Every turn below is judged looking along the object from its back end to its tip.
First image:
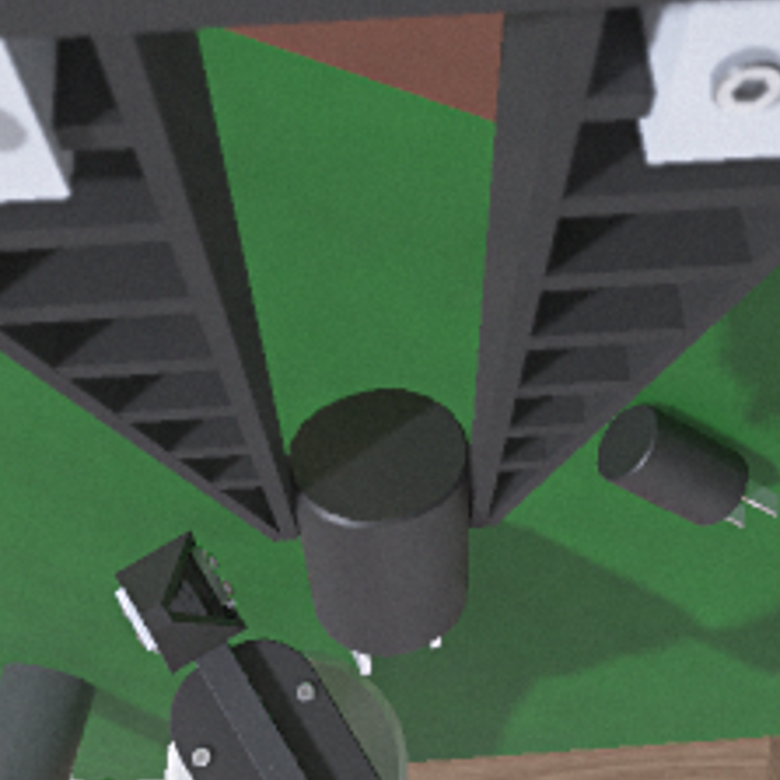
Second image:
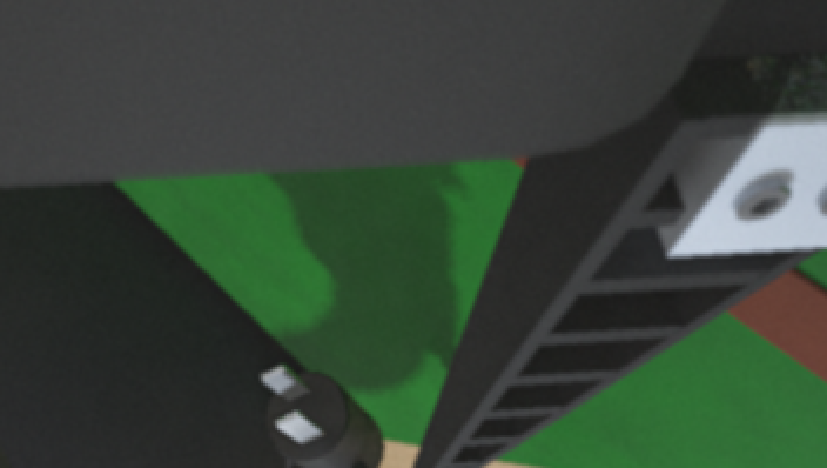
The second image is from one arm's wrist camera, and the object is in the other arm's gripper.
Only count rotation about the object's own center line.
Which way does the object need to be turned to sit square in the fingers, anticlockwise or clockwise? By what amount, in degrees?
19 deg clockwise
